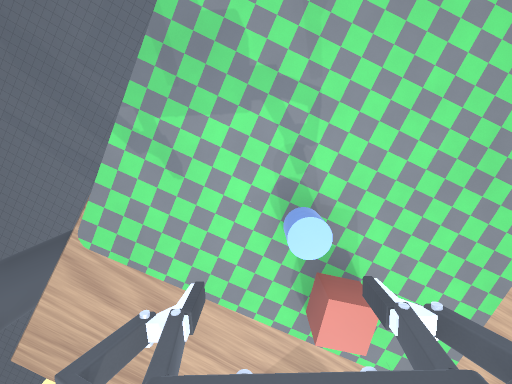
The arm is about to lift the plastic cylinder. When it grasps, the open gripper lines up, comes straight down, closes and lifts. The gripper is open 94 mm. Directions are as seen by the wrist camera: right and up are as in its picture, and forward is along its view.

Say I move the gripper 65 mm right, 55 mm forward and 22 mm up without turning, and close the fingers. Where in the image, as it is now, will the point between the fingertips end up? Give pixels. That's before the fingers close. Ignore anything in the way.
[353, 235]

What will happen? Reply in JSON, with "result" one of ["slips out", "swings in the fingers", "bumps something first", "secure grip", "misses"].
{"result": "bumps something first"}

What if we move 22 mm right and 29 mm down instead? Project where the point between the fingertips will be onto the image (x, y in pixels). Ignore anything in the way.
[319, 336]

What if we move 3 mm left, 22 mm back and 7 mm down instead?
[281, 319]
